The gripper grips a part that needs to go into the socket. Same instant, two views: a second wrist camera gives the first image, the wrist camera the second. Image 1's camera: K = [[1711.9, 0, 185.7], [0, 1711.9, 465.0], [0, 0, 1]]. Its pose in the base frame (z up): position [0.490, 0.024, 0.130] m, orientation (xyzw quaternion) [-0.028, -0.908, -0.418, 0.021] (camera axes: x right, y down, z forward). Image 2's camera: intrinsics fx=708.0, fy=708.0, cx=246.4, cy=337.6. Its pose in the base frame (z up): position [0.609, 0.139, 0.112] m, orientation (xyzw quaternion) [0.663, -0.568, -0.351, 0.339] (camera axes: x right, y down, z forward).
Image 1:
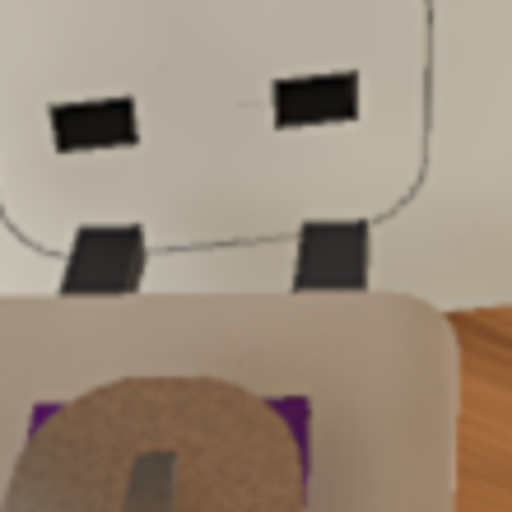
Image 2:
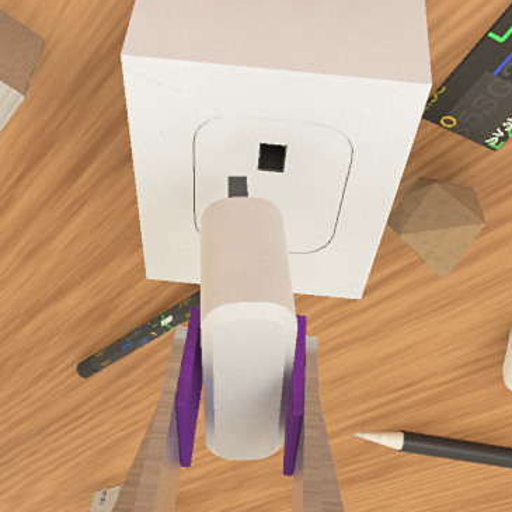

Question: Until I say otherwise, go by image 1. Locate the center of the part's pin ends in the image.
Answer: (224, 236)
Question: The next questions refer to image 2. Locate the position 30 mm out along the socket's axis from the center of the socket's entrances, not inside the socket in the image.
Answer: (259, 294)
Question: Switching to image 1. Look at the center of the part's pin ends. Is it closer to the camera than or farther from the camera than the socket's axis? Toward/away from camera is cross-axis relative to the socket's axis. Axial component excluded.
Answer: farther
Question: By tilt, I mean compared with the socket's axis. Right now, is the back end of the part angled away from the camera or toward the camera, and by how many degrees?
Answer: Toward the camera, 7 degrees
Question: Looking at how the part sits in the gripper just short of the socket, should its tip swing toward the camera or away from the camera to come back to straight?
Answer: Its tip should swing 7° toward the camera.
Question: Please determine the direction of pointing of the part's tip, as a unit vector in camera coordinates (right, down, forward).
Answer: [0.13, -0.68, 0.72]
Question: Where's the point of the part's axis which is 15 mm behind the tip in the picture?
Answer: (204, 332)
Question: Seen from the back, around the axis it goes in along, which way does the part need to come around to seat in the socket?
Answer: Clockwise
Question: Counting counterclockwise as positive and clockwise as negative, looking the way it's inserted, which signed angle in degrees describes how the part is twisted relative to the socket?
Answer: 2°
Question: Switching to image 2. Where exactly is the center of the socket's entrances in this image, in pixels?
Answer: (268, 192)
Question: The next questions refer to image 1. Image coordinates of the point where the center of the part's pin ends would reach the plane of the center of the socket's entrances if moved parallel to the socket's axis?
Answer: (215, 164)
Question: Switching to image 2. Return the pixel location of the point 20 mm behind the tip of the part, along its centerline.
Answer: (240, 286)
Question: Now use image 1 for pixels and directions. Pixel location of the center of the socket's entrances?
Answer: (204, 112)
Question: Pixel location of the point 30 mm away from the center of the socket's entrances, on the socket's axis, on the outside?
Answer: (228, 327)
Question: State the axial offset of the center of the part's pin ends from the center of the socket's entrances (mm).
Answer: 11
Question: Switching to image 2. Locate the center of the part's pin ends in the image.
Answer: (236, 226)
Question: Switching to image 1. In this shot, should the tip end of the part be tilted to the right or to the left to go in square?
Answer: It should be tilted to the left.
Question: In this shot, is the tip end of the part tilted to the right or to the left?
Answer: It's tilted to the right.
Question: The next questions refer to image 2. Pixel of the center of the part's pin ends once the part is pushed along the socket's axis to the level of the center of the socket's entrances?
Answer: (240, 191)
